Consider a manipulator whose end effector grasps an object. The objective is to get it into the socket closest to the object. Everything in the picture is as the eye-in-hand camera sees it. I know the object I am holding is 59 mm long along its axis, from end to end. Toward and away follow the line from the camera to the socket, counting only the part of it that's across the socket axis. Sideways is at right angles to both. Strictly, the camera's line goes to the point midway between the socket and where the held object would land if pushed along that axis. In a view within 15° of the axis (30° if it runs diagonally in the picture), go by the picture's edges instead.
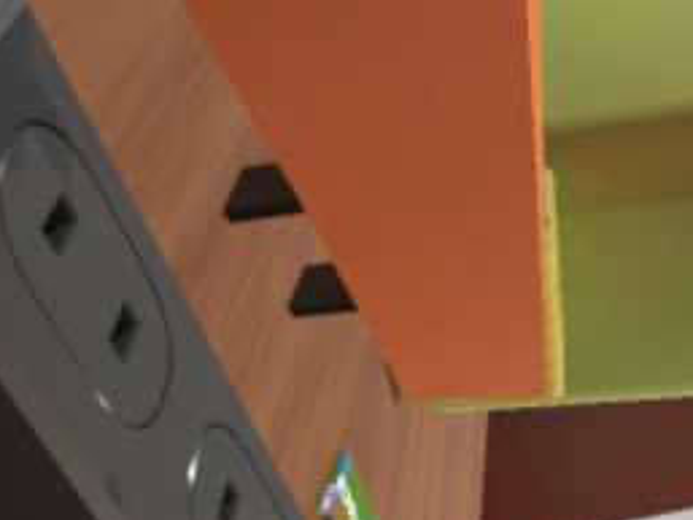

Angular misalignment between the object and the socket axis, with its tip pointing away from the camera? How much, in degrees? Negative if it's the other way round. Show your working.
If it were straight, the object would be seen about 72° from end-on
It's seen about 56° from end-on
Its rear end leans 72 - 56 = 16° toward the camera, so its tip points away from the camera
=> +16
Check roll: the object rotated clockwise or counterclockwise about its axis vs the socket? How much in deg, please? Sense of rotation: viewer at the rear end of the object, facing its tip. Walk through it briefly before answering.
Across its tip, its midline runs from (229, 189) to (299, 296)
Matched to the socket, that would run from (234, 181) to (295, 305)
So it's rolled about 11° counterclockwise
=> counterclockwise, 11°
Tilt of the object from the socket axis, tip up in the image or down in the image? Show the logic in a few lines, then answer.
Tip at (265, 245)
30 mm back along its center line: (536, 211)
If it were straight, that would be at (549, 172)
The difference has a component of 32.5 px down in the image
At about 11.08 px/mm, that's 32.5 / 11.08 = 2.9 mm
Its rear end leans asin(2.9 / 30) = 6° that way, so its tip points up in the image
=> up
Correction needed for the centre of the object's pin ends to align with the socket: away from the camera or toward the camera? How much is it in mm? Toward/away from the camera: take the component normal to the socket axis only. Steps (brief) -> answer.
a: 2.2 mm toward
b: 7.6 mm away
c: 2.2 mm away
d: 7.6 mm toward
Tip at (265, 245), socket at (94, 280)
Gap along the axis ≈ 17.9 mm
Pushed straight in, it lands at (106, 286)
Its miss has a component of 9.6 px away from the camera
Scale that way ≈ 4.27 px/mm
Offset = 9.6 / 4.27 = 2.2 mm
=> a
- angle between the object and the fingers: 75°
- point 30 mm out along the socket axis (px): (370, 208)
